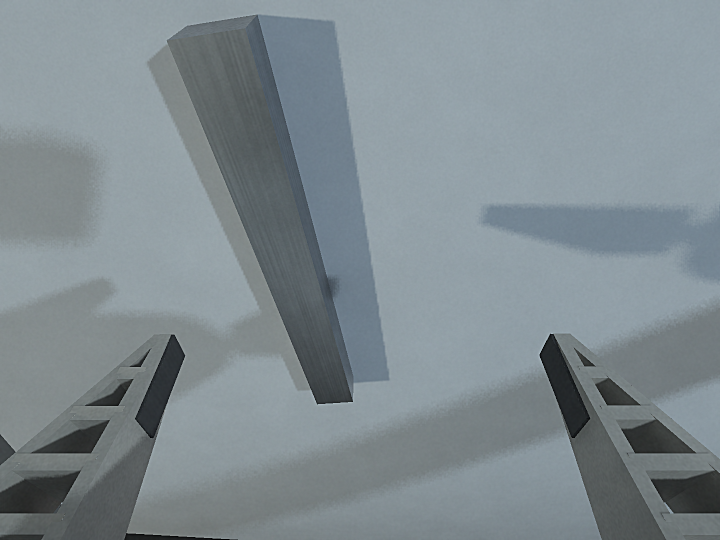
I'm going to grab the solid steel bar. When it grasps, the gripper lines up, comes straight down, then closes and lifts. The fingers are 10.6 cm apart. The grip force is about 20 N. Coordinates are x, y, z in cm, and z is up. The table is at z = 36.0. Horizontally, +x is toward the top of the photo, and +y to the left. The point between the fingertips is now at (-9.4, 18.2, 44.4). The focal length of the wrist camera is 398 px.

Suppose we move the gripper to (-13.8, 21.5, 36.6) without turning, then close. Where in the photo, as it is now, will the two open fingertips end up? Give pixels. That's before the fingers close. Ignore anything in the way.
(194, 270) and (401, 270)

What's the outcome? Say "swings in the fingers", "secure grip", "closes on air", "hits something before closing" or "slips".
secure grip

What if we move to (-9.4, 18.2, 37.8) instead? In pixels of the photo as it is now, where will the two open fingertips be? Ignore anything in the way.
(233, 213) and (489, 212)

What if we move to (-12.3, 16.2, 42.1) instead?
(276, 341) and (552, 341)

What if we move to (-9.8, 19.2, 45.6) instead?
(137, 387) and (518, 387)

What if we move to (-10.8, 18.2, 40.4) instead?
(225, 283) and (497, 282)
